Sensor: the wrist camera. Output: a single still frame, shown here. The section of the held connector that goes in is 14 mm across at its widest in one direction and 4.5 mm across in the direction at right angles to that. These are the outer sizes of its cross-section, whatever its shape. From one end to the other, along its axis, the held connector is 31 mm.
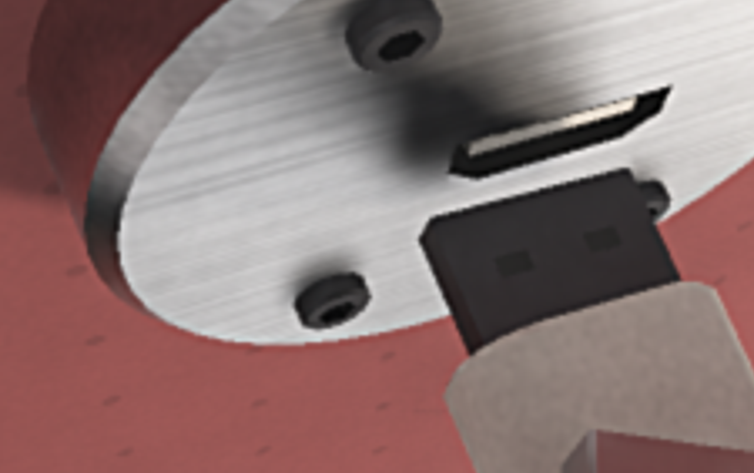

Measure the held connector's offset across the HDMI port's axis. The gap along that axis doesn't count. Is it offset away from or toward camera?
Away

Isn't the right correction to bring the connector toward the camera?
Yes
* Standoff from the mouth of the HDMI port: 2.2 mm

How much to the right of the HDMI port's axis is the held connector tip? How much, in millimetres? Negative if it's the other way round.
-4.0
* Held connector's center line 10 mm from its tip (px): (584, 350)

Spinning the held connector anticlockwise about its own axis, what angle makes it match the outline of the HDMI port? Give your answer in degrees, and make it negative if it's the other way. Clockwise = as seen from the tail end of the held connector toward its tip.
6

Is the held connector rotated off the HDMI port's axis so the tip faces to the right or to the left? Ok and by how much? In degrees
2° right

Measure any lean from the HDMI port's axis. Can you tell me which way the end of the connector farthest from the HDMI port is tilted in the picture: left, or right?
Left
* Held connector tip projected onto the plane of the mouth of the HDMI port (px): (504, 176)
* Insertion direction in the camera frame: [-0.42, -0.87, 0.24]
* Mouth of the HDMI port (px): (558, 137)
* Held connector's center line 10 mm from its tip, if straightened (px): (587, 345)
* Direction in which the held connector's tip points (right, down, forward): [-0.41, -0.90, 0.17]
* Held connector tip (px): (519, 206)

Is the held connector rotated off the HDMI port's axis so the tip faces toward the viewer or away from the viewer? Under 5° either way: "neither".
neither
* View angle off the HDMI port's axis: 66°
